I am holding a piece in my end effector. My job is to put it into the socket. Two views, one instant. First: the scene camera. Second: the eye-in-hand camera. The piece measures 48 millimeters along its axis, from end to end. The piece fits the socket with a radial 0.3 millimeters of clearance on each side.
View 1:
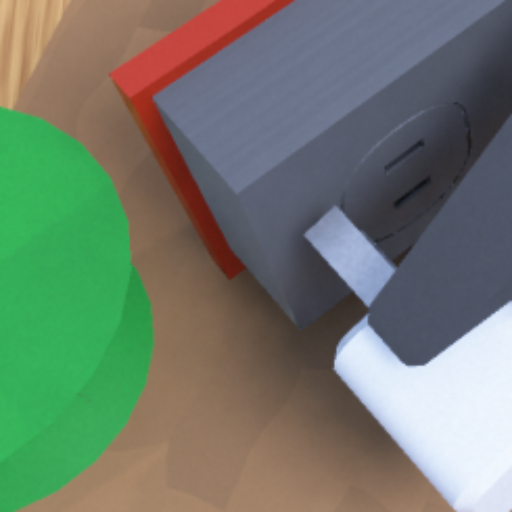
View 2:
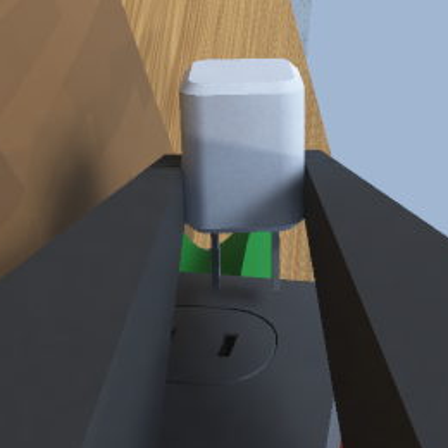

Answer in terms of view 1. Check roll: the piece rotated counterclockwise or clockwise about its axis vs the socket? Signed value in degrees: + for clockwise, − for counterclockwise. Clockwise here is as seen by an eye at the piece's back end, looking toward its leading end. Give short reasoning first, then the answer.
Across its leading end, its midline runs from (318, 245) to (349, 217)
Matched to the socket, that would run from (317, 244) to (350, 219)
So it's rolled about 13° counterclockwise
So: -13
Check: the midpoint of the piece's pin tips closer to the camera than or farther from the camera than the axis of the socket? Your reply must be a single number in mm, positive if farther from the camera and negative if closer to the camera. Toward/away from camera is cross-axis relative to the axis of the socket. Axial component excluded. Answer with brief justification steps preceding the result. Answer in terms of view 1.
View 1: leading end at (333, 231), socket at (408, 175)
View 2: leading end at (246, 287), socket at (195, 341)
Let g be the gap along the axis, d the offset away from view 1's camera, and s the offset to the right in view 1
s ≈ -14.6 mm
In view 1 it looks -1.6 mm out along the axis: 0.91 g + 0.42 d + 0.02 s = -1.6
In view 2 it looks 11.4 mm across the axis (right is positive): -1.0 d - 0.1 s = 11.4
Solving: g = 3.2 mm, d = -9.9 mm
So: -9.9
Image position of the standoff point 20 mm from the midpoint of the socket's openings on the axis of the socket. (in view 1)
(488, 259)
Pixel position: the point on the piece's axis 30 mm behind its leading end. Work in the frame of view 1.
(459, 370)
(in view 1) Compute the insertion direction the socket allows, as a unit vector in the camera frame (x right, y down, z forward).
[-0.68, -0.65, 0.35]
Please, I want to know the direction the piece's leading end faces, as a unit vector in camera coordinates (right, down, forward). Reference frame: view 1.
[-0.68, -0.65, 0.35]
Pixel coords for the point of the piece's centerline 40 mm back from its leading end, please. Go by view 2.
(242, 108)
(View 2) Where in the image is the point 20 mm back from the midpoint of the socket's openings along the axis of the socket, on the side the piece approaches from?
(191, 247)
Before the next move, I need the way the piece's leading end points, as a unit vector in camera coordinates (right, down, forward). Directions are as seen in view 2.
[0.01, 0.97, 0.23]
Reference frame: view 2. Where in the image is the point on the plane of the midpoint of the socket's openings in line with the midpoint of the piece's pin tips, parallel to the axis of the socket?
(246, 300)
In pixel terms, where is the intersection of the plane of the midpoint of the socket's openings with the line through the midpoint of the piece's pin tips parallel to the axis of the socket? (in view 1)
(321, 217)
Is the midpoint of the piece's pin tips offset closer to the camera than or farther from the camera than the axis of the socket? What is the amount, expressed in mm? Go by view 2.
farther, 14.0 mm
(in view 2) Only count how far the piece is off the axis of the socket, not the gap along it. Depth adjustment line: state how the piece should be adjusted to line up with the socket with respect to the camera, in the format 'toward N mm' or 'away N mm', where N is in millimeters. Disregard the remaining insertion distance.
toward 14.0 mm
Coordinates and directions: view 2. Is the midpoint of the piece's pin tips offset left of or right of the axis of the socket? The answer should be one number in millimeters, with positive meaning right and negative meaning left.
+10.8
